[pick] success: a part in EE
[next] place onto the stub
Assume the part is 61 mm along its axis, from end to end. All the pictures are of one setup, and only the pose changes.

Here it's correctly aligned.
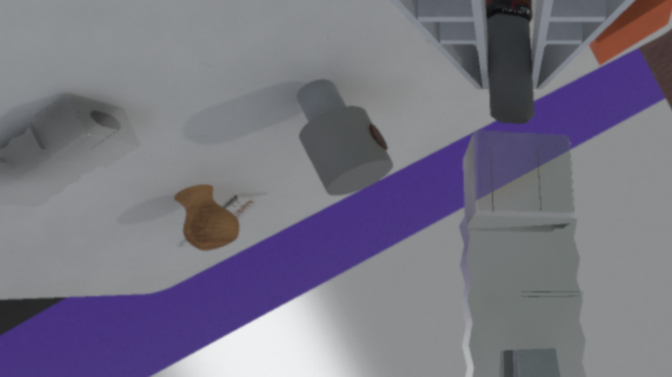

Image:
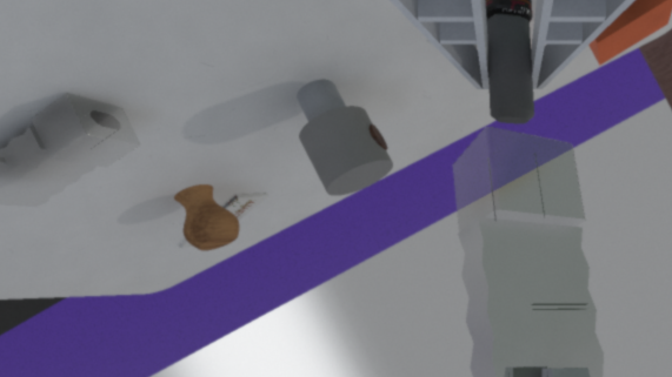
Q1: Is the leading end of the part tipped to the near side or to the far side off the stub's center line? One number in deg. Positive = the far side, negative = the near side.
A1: +6
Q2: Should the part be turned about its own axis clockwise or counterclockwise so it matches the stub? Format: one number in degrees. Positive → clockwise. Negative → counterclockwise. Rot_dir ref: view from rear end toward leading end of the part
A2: -16
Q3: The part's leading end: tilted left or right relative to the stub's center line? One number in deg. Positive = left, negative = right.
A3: +4
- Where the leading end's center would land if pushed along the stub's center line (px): (509, 108)
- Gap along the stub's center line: 1.13 cm

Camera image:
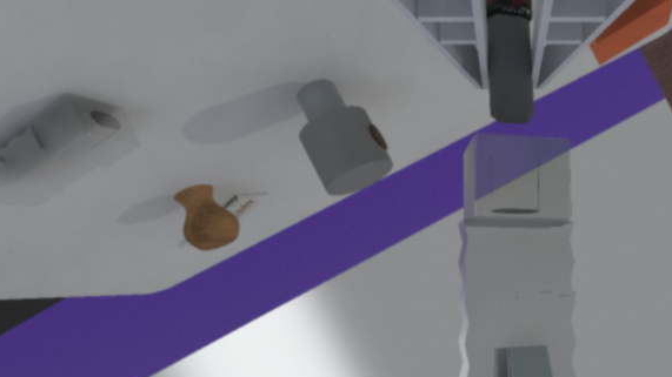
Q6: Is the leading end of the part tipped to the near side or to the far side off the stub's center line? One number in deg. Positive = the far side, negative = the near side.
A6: -7
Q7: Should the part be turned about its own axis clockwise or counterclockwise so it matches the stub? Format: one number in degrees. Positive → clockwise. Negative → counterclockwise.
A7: 0
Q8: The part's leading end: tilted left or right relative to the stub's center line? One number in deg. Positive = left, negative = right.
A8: -2
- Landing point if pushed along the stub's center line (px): (513, 120)
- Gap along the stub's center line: 0.69 cm

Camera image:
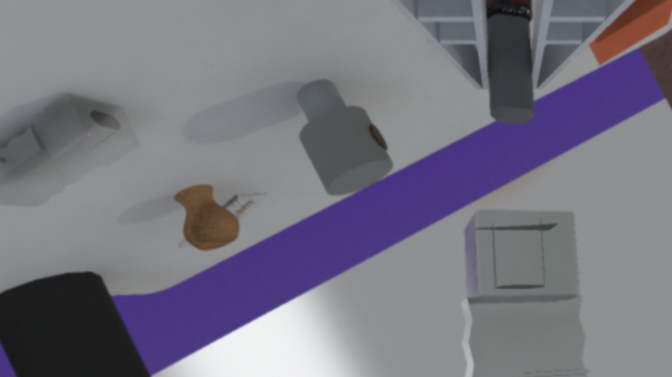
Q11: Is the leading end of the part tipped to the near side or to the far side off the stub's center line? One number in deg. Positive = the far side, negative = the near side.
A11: 0
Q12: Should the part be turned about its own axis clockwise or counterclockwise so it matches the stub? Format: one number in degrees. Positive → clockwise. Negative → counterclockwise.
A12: 0
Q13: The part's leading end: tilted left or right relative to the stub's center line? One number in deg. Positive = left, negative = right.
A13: 0
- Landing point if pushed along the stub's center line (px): (512, 120)
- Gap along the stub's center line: 2.53 cm

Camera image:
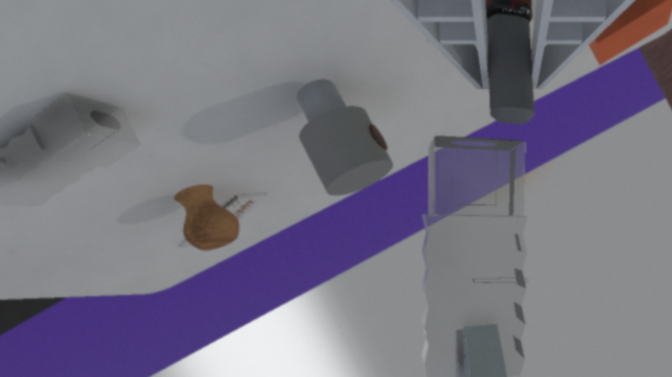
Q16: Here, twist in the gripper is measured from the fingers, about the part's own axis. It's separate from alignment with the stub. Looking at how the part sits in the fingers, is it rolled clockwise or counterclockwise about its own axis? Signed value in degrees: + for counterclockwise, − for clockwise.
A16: 0
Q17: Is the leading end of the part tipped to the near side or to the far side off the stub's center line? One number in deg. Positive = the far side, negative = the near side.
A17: -15
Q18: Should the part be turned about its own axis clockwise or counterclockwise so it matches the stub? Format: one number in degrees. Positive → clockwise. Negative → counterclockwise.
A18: 0
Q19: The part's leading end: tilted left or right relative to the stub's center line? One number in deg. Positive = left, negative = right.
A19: -3
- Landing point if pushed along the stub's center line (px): (474, 134)
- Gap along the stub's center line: 0.24 cm

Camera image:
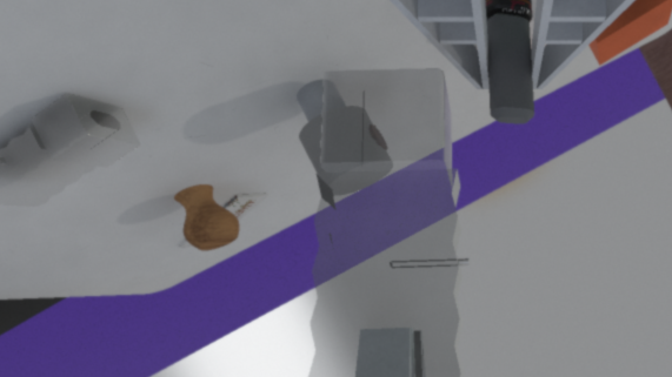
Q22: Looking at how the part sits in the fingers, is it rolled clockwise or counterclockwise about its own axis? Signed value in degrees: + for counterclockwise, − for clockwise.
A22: +1
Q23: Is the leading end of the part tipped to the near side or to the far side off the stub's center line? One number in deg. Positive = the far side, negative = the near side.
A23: +1
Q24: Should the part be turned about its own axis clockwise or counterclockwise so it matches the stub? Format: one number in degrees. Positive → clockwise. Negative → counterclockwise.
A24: +12
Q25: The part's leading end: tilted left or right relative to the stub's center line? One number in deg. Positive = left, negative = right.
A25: 0
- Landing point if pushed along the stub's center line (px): (392, 81)
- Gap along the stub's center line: 0.28 cm

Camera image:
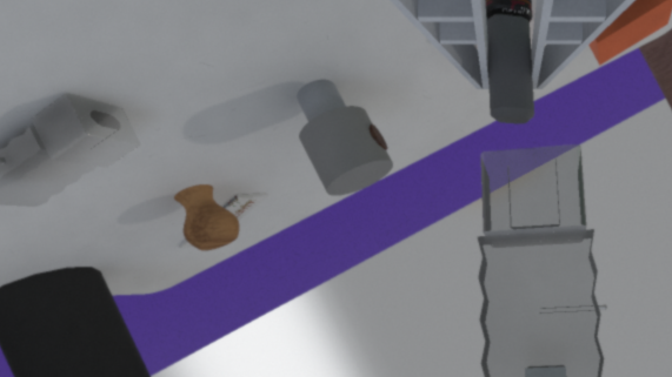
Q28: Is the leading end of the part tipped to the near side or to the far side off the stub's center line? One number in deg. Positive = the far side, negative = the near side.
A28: 0
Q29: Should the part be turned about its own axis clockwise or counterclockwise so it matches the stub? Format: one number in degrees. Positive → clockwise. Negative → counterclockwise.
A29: +19
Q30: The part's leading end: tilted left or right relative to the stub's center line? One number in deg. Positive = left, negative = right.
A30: 0
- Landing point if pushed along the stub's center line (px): (529, 118)
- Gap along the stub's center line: 1.12 cm

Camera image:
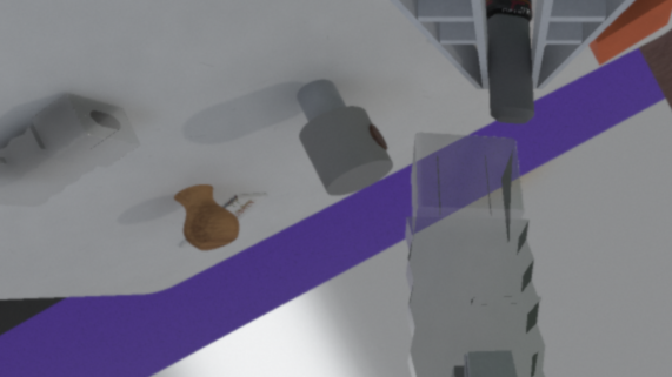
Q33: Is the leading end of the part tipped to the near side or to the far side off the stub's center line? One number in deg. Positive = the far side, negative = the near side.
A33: +12
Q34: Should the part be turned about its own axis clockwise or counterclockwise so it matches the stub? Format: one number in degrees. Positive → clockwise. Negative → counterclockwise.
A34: 0
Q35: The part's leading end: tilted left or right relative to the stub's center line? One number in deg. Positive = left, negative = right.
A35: +3
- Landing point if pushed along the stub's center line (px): (460, 117)
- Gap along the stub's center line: 1.02 cm
